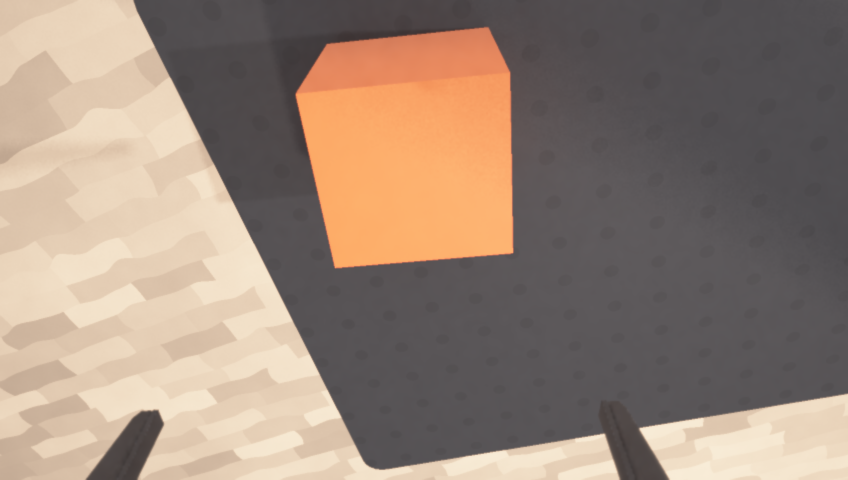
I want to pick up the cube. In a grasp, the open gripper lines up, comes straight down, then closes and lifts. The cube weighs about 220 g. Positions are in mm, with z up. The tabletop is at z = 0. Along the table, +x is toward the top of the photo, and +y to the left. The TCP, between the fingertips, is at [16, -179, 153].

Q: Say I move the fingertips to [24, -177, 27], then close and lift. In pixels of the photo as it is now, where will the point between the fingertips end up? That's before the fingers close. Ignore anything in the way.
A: [396, 121]

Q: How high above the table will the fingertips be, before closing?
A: 27 mm

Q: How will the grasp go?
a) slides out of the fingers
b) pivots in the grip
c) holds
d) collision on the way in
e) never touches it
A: c
